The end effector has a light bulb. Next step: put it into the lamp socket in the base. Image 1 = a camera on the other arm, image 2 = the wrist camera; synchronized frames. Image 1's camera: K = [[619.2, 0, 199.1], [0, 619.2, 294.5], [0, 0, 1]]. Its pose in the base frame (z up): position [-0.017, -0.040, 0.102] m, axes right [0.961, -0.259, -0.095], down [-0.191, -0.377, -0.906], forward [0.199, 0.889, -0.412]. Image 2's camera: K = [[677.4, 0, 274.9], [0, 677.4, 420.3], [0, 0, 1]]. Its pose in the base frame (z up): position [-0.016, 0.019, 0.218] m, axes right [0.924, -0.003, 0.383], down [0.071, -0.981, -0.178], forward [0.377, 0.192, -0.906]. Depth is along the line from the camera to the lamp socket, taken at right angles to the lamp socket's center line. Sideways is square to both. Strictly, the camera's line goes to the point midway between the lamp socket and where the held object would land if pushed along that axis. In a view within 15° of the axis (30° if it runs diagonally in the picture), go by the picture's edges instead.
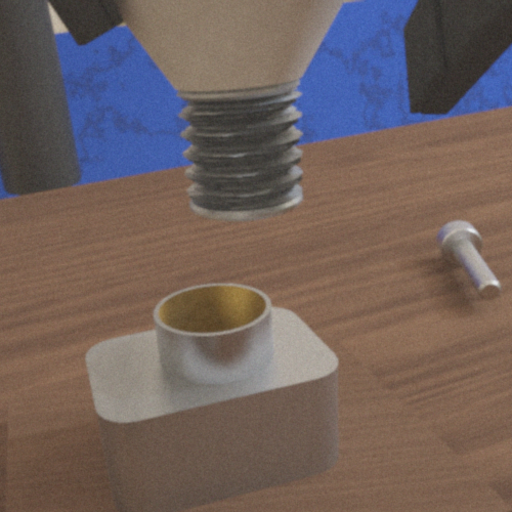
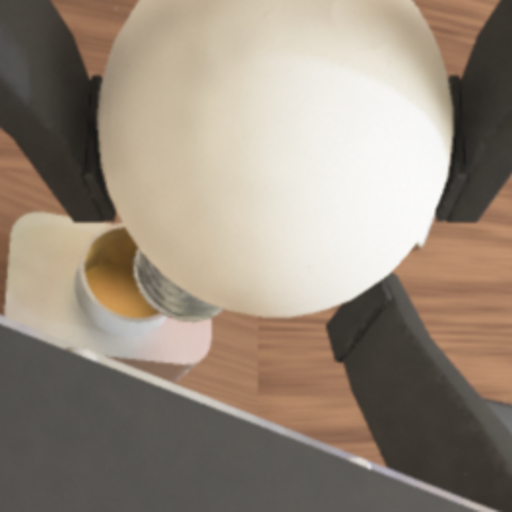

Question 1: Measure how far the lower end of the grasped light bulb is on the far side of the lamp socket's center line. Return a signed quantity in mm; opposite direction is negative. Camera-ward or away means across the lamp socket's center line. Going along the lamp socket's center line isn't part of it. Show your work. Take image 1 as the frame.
Image 1: bottom at (245,204), lamp socket at (212,307)
Image 2: bottom at (183,274), lamp socket at (133,272)
Let g be the gap along the axis, d the offset away from image 1's camera, and s the offset to the right in image 1
s ≈ 10.0 mm
In image 1 it looks 22.0 mm out along the axis: 0.9 g + 0.43 d - 0.02 s = 22.0
In image 2 it looks 5.4 mm out along the axis: 0.42 g + 0.9 d + 0.11 s = 5.4
Solving: g = 28.8 mm, d = -8.7 mm
Answer: -8.7
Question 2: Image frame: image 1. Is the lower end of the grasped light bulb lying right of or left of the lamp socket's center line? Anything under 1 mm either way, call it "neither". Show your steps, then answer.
Bottom at (245,204), lamp socket at (212,307)
Gap along the axis ≈ 28.7 mm
Pushed straight in, it lands at (253,319)
Its miss has a component of 40.3 px right
Scale that way ≈ 4.04 px/mm
Offset = 40.3 / 4.04 = 10.0 mm
Answer: Right
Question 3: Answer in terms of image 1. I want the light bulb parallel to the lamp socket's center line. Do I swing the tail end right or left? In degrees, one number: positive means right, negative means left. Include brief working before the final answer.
Bottom at (245,204)
30 mm back along its center line: (236,60)
If it were straight, that would be at (236,60)
The difference has a component of 0.0 px right
At about 4.97 px/mm, that's 0.0 / 4.97 = 0.0 mm
Its tail end leans asin(0.0 / 30) = 0° that way
Answer: 0
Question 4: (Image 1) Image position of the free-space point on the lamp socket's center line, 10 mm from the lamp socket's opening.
(208,271)
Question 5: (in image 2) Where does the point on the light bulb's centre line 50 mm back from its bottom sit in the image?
(254,172)
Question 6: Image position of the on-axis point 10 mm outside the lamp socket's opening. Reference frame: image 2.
(140,258)
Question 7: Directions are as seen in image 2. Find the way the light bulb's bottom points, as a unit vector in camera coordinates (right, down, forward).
[-0.38, 0.18, 0.91]
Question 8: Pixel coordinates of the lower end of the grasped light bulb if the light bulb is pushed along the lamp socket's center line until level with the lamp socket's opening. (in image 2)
(157,312)
